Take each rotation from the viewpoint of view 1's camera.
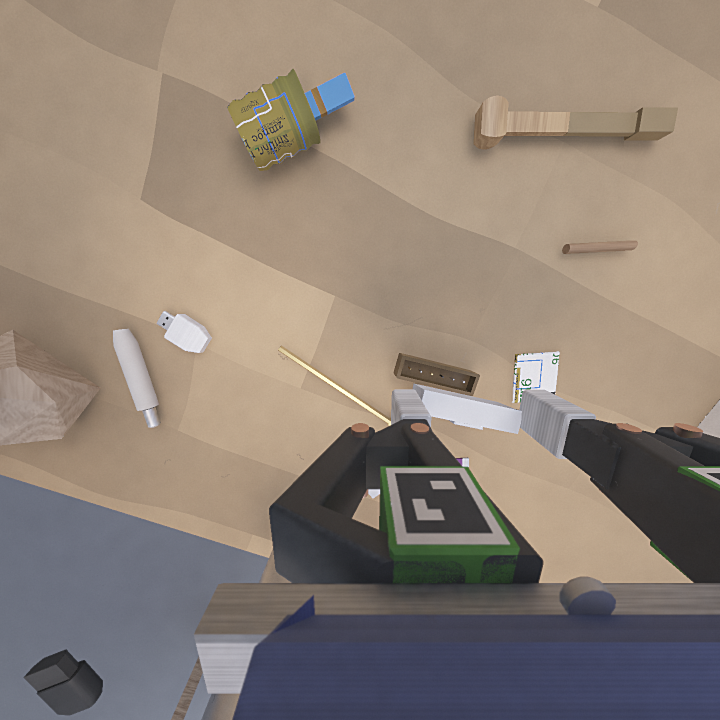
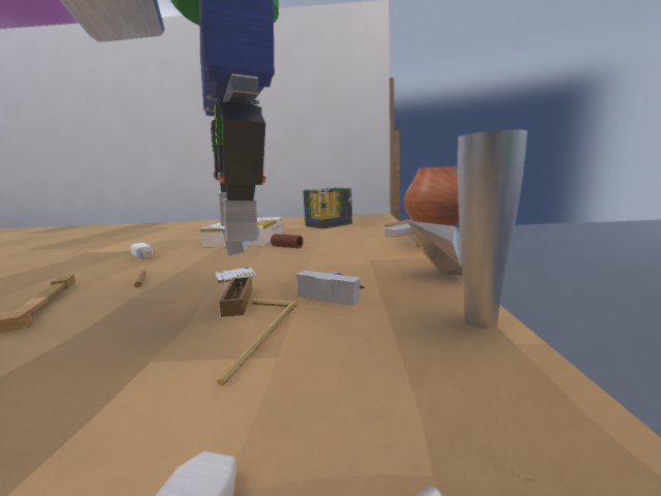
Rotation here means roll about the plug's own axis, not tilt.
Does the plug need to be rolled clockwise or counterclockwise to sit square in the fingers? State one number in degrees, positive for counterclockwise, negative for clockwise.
13
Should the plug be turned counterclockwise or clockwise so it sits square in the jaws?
Counterclockwise
